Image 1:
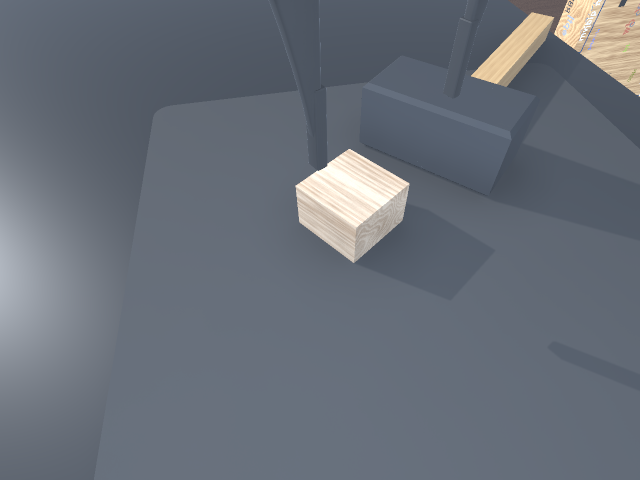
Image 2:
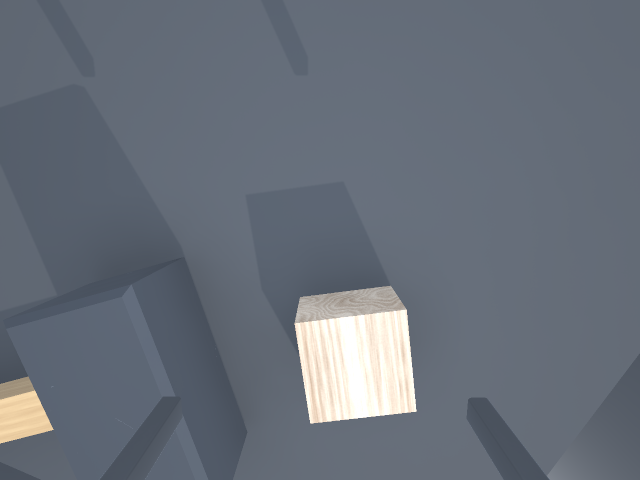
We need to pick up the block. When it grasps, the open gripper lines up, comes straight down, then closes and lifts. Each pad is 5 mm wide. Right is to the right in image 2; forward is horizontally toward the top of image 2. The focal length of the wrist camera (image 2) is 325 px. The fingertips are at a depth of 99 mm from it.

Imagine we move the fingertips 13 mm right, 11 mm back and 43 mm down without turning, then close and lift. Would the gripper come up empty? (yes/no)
no

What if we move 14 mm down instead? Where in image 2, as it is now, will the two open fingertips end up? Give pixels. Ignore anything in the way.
(199, 380) and (449, 381)

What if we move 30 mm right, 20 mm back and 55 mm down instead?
(295, 367) and (476, 368)

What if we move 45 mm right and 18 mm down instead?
(328, 374) and (571, 375)

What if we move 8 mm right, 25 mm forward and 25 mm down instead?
(226, 301) and (463, 301)
